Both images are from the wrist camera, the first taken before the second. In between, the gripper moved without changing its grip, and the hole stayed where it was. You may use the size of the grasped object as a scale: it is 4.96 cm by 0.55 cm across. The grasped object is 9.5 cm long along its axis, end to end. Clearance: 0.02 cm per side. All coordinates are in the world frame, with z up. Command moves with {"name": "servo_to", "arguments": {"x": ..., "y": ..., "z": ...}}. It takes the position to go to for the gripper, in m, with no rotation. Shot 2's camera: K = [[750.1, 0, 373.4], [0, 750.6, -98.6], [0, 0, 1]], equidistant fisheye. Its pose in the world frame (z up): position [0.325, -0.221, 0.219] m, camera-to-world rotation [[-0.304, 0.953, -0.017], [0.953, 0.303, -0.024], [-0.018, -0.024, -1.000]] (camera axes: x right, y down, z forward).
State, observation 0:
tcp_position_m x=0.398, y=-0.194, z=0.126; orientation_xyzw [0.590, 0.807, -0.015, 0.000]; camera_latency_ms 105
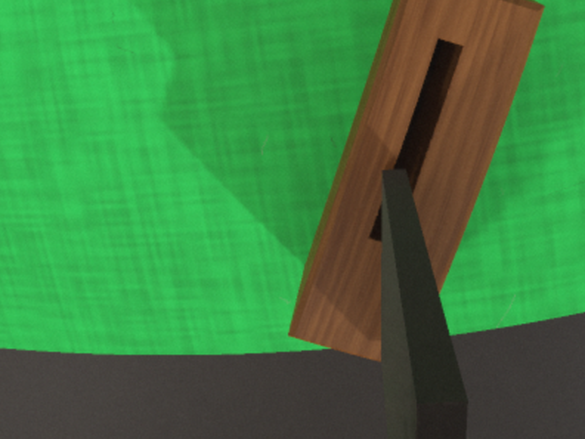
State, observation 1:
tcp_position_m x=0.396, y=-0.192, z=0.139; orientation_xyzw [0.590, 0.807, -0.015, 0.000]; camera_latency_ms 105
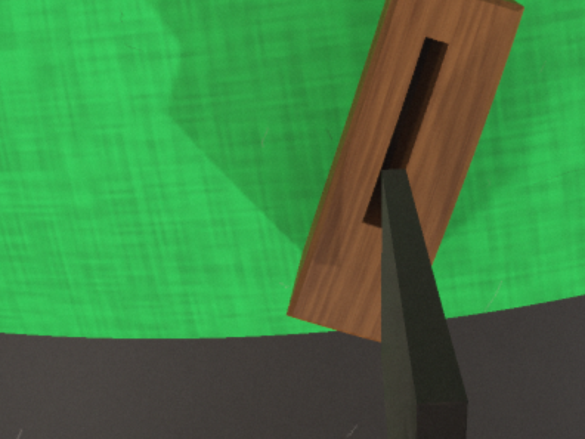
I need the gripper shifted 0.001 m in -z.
{"name": "servo_to", "arguments": {"x": 0.396, "y": -0.192, "z": 0.138}}

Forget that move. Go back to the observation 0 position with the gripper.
{"name": "servo_to", "arguments": {"x": 0.398, "y": -0.194, "z": 0.126}}
